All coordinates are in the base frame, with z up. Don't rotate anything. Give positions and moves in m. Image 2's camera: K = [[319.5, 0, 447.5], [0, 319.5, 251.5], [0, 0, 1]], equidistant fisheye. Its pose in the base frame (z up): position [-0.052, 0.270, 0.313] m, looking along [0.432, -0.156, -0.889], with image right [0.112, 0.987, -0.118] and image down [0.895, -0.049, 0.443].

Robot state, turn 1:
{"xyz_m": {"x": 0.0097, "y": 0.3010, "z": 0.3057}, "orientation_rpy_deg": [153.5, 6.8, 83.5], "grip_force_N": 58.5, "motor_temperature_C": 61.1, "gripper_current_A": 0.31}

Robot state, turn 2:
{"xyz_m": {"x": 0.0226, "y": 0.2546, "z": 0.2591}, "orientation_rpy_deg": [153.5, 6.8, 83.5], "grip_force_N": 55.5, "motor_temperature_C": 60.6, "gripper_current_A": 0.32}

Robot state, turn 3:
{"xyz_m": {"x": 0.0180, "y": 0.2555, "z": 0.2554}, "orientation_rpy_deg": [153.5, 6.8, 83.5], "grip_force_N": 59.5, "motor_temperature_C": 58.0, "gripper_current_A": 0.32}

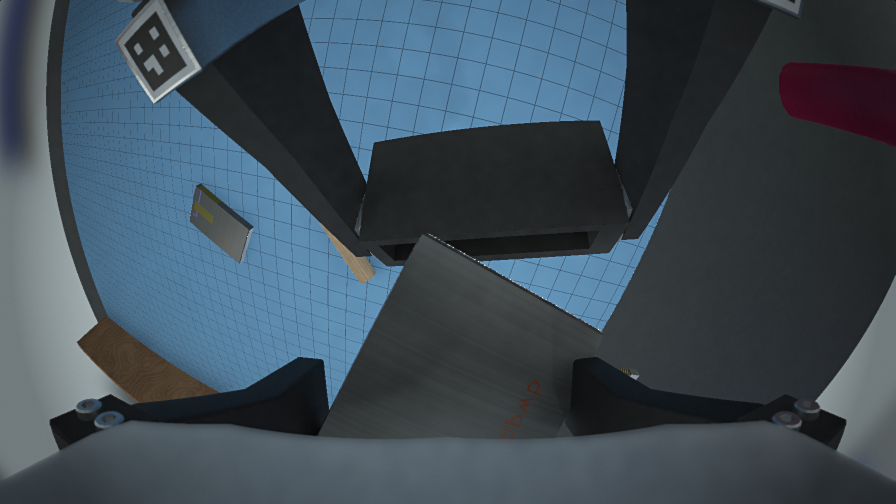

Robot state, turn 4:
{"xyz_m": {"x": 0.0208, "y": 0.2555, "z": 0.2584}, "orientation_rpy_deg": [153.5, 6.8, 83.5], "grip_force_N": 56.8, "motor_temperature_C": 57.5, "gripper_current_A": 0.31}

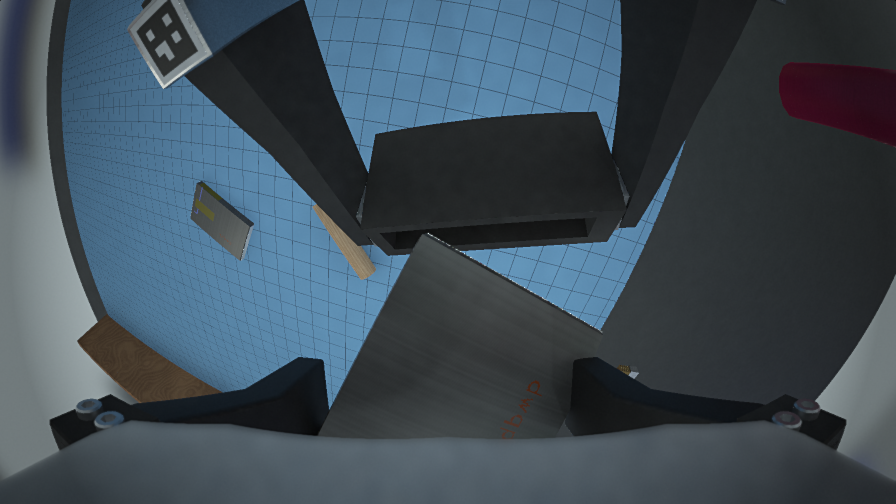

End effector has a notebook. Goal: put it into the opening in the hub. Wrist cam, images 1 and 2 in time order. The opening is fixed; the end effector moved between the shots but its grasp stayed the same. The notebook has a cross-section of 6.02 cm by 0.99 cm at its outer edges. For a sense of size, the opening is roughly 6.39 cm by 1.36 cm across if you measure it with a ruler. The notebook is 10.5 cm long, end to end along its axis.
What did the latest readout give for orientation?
[153.5, 6.8, 83.5]
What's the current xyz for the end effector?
{"x": 0.0208, "y": 0.2555, "z": 0.2584}
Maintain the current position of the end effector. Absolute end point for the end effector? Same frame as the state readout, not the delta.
{"x": 0.0208, "y": 0.2555, "z": 0.2584}
